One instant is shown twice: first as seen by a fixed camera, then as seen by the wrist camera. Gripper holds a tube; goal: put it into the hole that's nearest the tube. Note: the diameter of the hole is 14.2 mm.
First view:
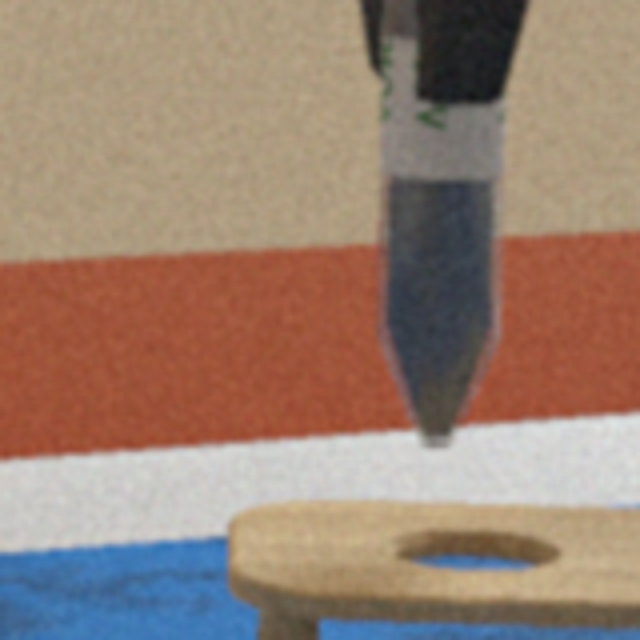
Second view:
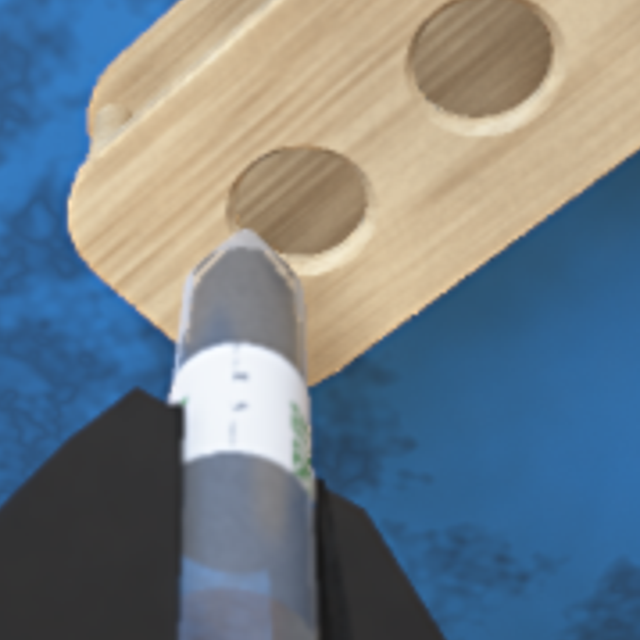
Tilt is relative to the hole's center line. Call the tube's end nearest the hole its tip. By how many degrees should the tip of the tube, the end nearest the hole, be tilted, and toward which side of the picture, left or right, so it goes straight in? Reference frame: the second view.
2° to the left

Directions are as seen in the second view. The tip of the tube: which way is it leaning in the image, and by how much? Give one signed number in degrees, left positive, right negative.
-2°

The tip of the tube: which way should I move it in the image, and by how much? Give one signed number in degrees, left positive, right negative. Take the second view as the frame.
2°

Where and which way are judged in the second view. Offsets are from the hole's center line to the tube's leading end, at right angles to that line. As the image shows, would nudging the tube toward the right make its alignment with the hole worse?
No

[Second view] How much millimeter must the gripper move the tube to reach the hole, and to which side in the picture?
6 mm to the right

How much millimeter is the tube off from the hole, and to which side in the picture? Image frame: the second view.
6 mm to the left

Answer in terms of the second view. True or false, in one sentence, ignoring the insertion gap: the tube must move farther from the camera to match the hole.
True, it must move farther from the camera.

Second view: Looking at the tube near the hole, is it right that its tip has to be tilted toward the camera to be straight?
Yes

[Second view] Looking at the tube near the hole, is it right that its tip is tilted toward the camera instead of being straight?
No

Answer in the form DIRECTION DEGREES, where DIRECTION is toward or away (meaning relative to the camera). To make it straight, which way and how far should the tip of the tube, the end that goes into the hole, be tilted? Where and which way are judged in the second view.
toward 2
